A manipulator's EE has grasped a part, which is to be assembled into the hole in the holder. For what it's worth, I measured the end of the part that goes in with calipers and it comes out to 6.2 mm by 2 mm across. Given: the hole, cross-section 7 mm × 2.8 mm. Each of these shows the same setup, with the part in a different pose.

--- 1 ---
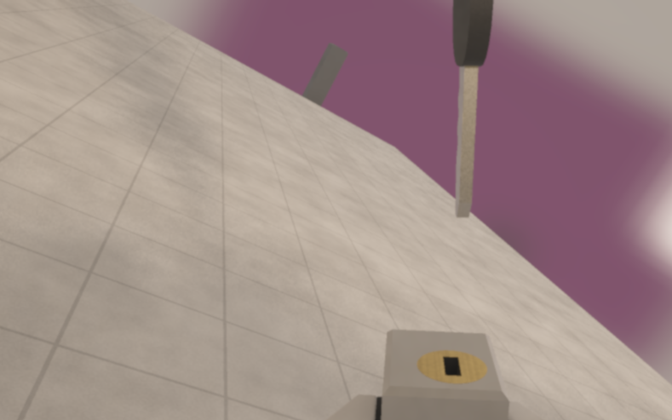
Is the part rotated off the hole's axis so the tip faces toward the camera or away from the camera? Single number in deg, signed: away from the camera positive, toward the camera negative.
3

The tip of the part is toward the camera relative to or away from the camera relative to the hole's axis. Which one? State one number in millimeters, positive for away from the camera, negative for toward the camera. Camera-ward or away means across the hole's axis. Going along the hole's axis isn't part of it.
1.3

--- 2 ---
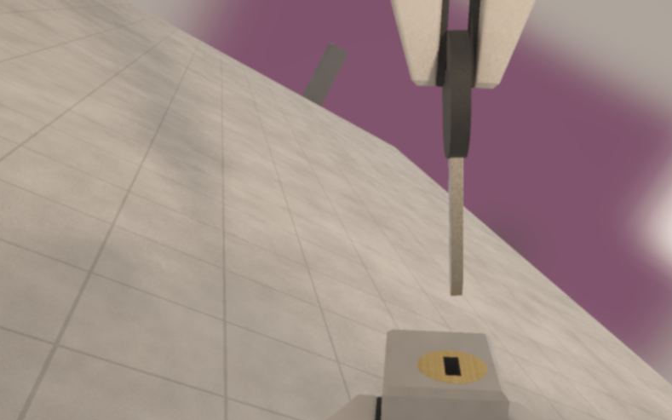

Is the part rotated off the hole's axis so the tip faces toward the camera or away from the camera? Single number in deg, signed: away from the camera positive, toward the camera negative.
-6

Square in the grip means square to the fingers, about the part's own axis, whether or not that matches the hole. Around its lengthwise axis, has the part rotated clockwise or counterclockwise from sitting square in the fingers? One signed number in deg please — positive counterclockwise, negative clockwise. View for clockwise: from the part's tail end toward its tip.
0

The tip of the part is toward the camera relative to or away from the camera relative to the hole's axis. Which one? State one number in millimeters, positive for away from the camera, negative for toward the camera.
3.4

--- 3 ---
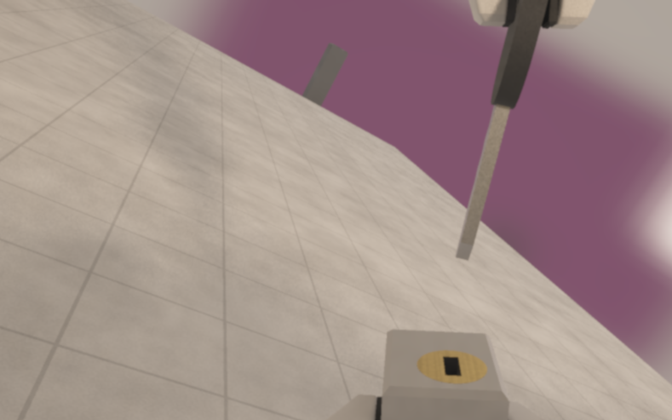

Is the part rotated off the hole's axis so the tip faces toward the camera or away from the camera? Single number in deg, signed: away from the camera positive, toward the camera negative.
-3

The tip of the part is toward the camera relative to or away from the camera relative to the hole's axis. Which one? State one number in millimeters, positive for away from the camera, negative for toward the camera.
-5.0

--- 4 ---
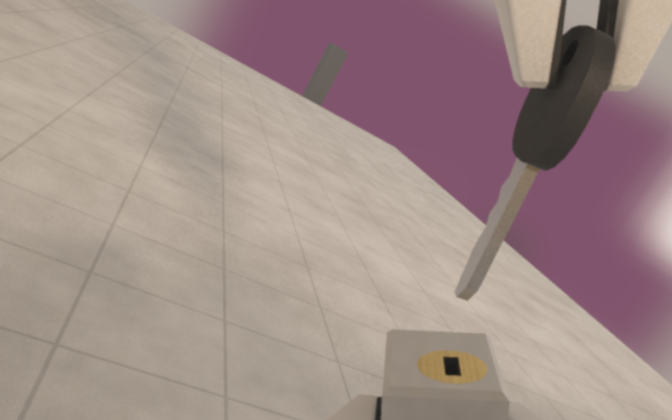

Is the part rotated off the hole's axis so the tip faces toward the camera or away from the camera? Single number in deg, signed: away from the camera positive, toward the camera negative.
0

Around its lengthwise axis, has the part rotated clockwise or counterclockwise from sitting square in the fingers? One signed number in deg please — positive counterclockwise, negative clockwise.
5

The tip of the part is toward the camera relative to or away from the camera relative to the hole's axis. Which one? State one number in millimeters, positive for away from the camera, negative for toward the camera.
-4.5

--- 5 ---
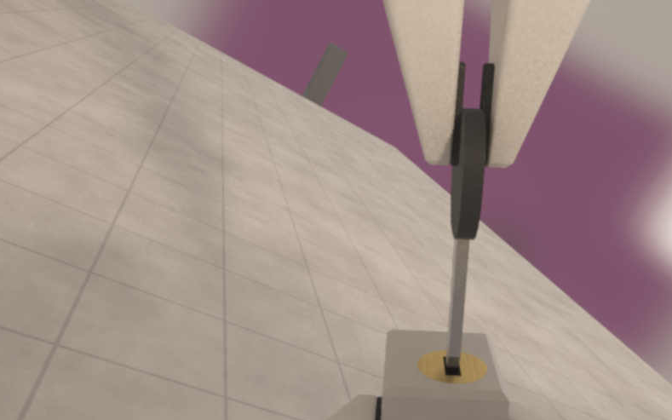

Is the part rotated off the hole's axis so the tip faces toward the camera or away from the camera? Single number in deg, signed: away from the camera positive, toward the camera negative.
0

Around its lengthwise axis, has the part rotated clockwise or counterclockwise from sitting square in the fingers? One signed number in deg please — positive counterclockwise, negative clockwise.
0

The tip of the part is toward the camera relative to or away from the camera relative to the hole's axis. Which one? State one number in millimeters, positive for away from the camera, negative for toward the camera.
0.0

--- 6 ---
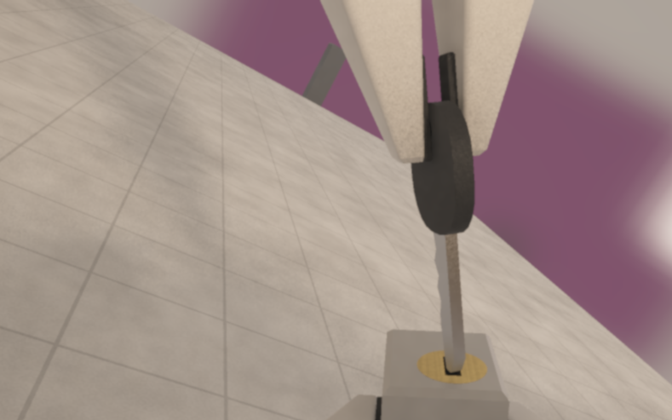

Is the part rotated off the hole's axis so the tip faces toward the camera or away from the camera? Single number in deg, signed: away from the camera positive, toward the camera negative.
-3

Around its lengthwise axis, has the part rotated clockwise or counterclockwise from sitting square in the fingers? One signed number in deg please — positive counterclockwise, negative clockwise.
4

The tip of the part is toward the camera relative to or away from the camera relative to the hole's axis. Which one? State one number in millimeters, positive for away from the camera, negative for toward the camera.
-4.4
